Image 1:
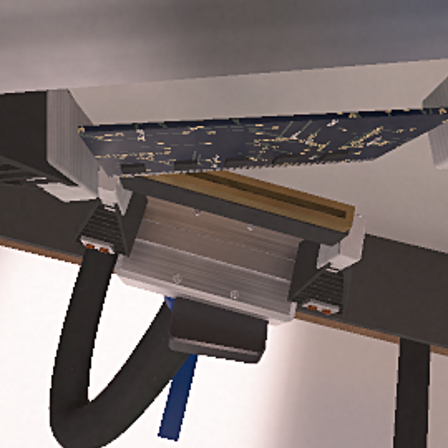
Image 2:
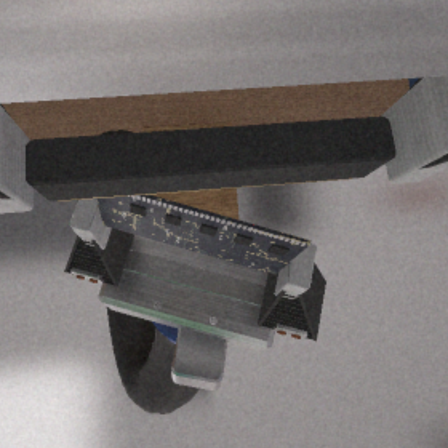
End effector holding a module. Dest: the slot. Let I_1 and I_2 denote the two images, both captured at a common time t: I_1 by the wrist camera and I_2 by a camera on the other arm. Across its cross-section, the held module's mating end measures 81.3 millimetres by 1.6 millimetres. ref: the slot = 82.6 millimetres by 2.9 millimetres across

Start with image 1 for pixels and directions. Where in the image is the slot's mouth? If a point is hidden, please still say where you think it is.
(238, 185)
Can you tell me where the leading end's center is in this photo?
(245, 166)
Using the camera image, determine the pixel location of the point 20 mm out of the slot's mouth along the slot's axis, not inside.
(244, 166)
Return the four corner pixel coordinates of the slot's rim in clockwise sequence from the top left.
(132, 152), (345, 211), (343, 218), (130, 159)
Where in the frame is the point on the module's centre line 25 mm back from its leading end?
(259, 147)
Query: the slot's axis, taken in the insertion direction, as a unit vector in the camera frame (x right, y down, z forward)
[-0.10, 0.35, 0.93]
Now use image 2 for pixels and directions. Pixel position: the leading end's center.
(201, 211)
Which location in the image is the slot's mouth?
(206, 175)
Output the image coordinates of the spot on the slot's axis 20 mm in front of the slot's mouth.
(202, 190)
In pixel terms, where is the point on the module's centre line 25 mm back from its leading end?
(194, 231)
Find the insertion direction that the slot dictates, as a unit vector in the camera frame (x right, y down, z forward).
[0.04, -0.25, -0.97]
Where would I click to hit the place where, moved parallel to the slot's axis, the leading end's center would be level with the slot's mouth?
(208, 191)
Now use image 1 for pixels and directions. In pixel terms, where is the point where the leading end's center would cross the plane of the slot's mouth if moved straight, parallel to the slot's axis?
(234, 197)
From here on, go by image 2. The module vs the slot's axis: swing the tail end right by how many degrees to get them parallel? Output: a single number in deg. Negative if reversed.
3
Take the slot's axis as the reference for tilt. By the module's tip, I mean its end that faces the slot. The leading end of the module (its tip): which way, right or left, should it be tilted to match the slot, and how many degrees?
Left, 3°
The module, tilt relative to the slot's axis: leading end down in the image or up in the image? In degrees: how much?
Up, 9 deg
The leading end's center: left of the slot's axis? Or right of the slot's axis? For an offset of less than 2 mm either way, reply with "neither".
neither
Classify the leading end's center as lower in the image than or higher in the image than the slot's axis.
Lower
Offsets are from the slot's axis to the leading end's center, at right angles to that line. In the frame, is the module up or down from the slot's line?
It's down from the line in the frame.
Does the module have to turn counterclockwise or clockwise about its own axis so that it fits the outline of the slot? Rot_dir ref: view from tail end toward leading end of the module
Clockwise
